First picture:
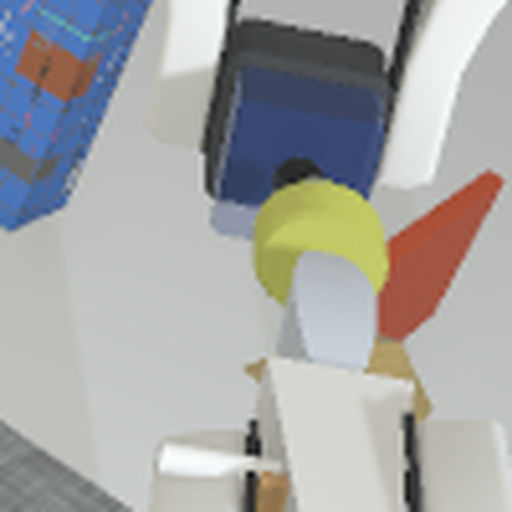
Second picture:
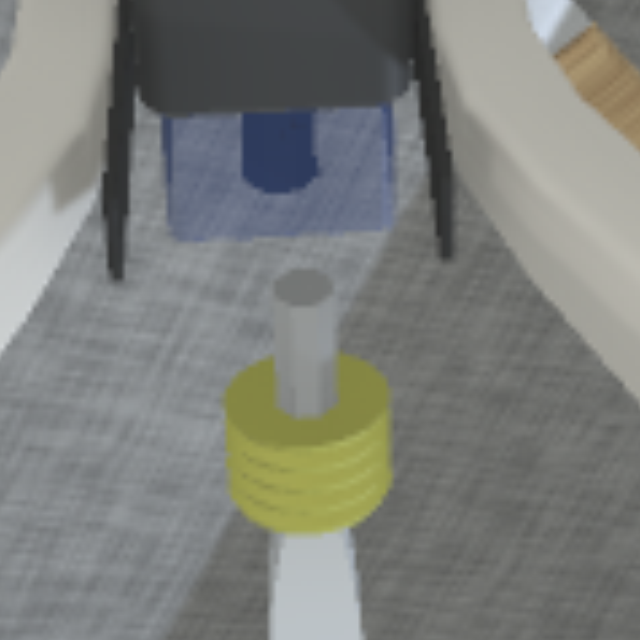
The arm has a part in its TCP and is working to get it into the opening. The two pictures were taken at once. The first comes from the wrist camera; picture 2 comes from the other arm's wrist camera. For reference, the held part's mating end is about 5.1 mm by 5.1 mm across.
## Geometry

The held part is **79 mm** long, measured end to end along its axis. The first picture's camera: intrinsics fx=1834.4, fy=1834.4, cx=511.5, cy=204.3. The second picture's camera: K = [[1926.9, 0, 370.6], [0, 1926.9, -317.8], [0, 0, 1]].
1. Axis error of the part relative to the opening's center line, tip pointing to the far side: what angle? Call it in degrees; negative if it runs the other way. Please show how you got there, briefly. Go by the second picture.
Tip at [302, 287]
30 mm back along its center line: [313, 571]
If it were straight, that would be at [314, 554]
The difference has a component of 18.1 px to the near side
At about 9.1 px/mm, that's 18.1 / 9.1 = 2.0 mm
Its rear end leans asin(2.0 / 30) = 4° that way, so its tip points to the far side
So: 4
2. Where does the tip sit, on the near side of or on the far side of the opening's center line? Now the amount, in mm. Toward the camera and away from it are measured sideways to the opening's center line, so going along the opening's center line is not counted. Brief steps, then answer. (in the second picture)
The second picture: tip at [302, 287], opening at [280, 168]
The first picture: tip at [316, 198], opening at [298, 181]
Let g be the gap along the axis, d the offset away from the second picture's camera, and s the offset to the right in the second picture
s ≈ 1.4 mm
In the second picture it looks 9.7 mm out along the axis: 0.8 g - 0.6 d = 9.7
In the first picture it looks 1.9 mm out along the axis: 0.4 g + 0.89 d + 0.21 s = 1.9
Solving: g = 10.1 mm, d = -2.7 mm
So: 2.7 mm to the near side
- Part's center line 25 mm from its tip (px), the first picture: [322, 283]
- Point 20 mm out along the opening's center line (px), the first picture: [299, 254]
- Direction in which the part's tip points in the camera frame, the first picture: [-0.13, -0.35, 0.93]
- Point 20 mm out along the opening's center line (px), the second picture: [289, 357]
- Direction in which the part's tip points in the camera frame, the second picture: [-0.02, -0.94, -0.33]
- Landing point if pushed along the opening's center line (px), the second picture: [298, 188]
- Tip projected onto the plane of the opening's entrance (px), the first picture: [314, 163]
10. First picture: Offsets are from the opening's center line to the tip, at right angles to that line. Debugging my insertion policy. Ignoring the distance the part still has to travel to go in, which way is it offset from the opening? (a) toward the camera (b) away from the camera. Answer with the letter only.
a
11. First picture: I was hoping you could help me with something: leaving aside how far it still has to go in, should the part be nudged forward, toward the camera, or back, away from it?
back
